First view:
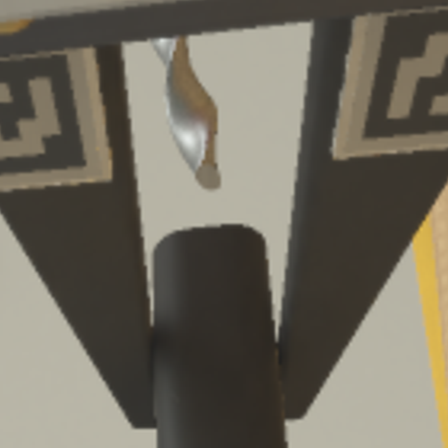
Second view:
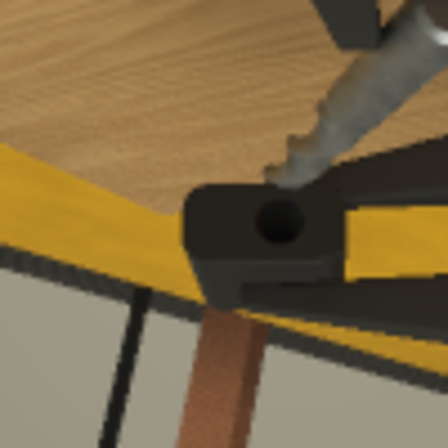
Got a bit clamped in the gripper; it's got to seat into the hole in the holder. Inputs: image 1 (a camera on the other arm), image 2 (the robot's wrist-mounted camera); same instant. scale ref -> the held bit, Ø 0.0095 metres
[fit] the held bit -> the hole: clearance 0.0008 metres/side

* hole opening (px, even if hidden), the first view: (209,287)
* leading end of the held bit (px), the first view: (208,178)
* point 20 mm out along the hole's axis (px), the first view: (204,201)
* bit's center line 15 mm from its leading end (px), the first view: (190,108)
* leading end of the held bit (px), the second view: (283,177)
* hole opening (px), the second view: (280,221)
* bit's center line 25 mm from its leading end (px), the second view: (311,149)
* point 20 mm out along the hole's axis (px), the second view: (276,189)
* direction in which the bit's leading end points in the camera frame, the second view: [-0.21, 0.22, 0.95]
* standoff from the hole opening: 24 mm
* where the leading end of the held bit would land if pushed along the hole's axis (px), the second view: (286,216)
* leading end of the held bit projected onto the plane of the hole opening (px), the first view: (215,281)
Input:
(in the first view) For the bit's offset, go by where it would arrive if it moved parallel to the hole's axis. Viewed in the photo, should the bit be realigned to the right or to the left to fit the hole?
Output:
Left
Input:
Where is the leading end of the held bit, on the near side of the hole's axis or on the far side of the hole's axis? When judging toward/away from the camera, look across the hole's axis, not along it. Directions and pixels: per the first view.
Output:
near side
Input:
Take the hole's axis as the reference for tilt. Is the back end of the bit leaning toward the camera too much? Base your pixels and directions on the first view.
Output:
Yes
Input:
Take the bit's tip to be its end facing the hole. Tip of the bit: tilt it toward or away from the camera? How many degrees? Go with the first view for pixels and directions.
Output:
Toward, 14°
